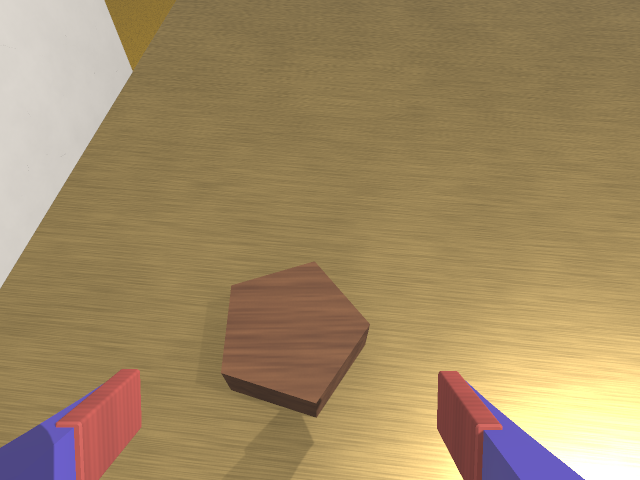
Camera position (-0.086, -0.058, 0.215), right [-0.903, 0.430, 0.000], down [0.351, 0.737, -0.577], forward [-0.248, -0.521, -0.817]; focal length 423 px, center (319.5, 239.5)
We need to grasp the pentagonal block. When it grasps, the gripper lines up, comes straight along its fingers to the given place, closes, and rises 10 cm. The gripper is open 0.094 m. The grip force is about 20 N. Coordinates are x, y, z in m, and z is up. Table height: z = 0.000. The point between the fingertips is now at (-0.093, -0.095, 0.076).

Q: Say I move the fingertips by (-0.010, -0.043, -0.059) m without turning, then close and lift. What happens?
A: It's held firmly, and lifts cleanly.

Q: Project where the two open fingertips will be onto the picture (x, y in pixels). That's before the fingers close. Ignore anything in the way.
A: (184, 340) and (376, 341)

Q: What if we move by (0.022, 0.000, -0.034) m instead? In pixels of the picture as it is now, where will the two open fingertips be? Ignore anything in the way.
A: (114, 449) and (367, 450)

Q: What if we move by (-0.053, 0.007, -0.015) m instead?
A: (302, 362) and (557, 364)
